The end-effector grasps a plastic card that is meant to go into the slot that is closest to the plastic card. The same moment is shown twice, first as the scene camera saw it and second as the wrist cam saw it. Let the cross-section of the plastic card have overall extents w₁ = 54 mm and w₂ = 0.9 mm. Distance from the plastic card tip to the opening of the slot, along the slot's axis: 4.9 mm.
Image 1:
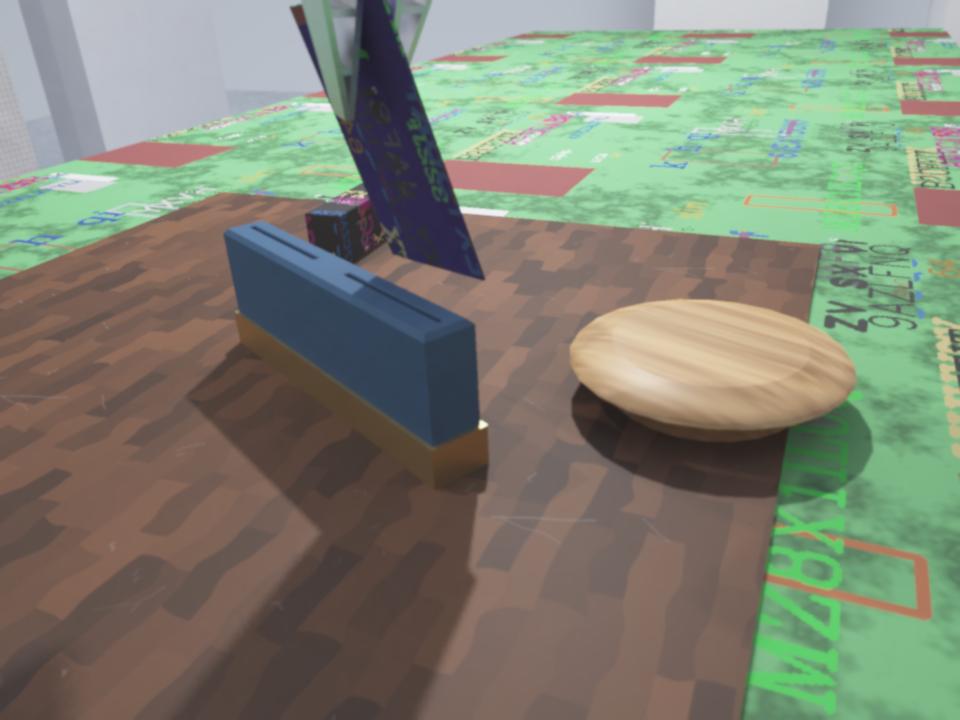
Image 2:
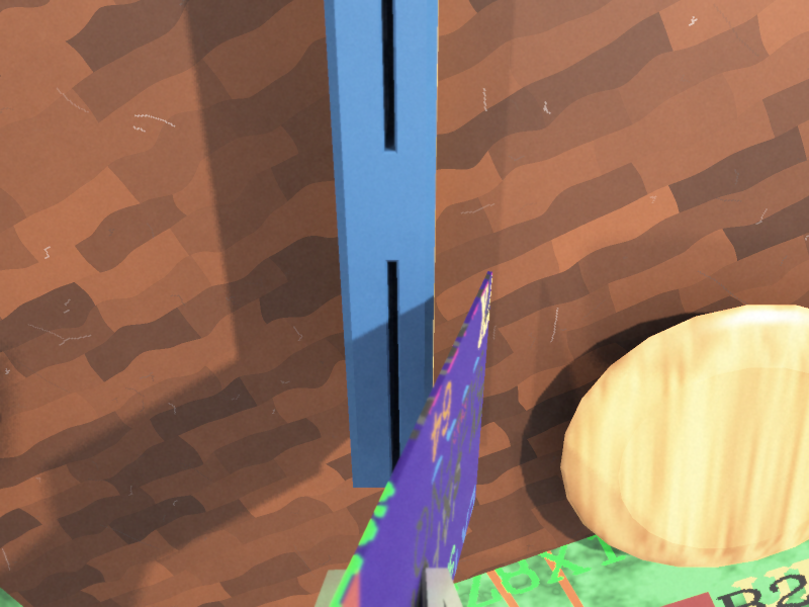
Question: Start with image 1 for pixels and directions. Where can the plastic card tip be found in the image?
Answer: [435, 266]
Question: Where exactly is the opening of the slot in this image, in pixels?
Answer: [390, 295]
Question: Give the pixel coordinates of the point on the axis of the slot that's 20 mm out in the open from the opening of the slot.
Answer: [384, 235]
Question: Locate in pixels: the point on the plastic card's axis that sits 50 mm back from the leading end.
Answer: [379, 122]
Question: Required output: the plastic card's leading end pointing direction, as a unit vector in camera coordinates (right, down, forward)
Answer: [0.31, 0.80, 0.51]
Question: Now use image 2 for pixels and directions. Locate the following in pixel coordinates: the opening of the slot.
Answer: [394, 378]
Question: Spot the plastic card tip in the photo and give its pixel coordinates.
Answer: [481, 392]
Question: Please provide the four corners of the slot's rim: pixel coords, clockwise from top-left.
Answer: [387, 264], [396, 264], [400, 473], [391, 473]
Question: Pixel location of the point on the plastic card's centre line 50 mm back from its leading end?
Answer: [425, 561]
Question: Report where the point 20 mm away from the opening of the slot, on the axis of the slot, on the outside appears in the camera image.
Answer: [392, 438]
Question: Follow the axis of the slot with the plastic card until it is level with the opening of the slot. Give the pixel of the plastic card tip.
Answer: [479, 379]
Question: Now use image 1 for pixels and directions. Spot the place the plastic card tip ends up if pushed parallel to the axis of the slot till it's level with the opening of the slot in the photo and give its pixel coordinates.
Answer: [436, 280]
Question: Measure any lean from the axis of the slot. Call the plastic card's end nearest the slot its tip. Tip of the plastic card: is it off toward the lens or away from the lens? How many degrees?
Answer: Away from the lens, 3°
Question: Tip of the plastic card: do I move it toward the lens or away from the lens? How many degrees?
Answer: Toward the lens, 3°
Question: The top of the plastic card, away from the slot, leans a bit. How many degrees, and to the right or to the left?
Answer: 16° to the left
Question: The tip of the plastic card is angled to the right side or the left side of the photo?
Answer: It is angled to the right side.
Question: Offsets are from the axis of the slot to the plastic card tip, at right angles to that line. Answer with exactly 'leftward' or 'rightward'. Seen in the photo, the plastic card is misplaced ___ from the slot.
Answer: rightward
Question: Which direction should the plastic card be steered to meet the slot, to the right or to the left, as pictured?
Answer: It should be steered to the left.
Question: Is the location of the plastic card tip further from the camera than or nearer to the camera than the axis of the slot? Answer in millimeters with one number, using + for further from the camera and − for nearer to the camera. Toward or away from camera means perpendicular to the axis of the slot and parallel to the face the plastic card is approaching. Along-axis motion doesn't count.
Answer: 9.6
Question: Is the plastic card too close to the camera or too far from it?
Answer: Too far
